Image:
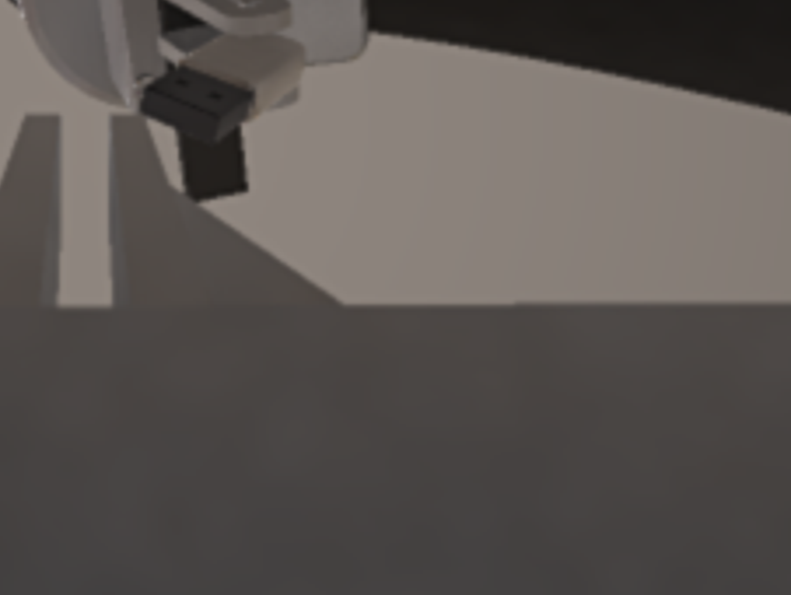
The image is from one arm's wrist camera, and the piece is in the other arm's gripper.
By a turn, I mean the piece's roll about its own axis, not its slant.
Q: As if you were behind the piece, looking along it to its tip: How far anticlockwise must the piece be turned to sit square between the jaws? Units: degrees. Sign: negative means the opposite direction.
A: -20

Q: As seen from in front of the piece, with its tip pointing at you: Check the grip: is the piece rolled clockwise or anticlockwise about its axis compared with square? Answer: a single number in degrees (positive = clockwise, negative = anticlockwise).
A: 20

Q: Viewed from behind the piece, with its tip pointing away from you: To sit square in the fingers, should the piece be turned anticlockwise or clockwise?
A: Clockwise

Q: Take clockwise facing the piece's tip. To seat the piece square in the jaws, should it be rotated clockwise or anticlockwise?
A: Anticlockwise
